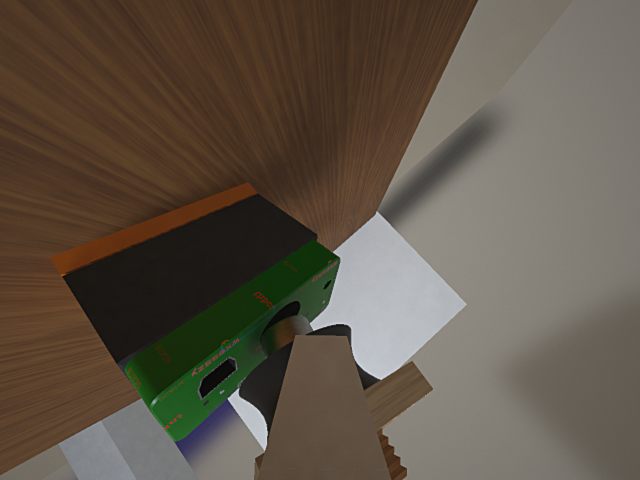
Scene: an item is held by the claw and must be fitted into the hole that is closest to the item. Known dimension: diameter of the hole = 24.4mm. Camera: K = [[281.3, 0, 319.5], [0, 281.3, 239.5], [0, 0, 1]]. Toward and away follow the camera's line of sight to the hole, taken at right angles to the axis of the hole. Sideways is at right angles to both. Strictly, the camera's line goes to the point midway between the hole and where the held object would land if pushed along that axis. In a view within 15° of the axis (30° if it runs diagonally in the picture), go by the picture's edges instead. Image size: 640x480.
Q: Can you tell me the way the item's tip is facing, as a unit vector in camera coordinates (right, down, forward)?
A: [-0.49, -0.66, 0.57]
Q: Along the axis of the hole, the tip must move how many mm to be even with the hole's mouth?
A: 4.2 mm
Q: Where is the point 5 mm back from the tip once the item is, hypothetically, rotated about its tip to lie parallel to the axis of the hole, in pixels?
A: (291, 338)
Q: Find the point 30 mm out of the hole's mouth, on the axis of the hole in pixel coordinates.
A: (332, 371)
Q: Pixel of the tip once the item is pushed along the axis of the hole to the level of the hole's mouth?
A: (277, 324)
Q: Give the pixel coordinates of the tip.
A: (283, 330)
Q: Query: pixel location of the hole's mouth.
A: (281, 323)
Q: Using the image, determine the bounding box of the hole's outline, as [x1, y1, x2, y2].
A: [260, 301, 300, 345]
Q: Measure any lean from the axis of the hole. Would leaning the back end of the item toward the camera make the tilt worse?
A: Yes
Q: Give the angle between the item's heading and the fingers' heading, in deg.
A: 30
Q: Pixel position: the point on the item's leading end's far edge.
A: (290, 337)
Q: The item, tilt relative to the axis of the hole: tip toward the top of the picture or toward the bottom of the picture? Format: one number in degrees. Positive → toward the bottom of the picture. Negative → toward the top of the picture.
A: -18
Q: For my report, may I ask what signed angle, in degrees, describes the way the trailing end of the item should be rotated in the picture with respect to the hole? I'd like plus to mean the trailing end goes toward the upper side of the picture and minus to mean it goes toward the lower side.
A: +18°
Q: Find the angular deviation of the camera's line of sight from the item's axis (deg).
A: 67
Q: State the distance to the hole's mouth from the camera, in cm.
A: 13.3 cm
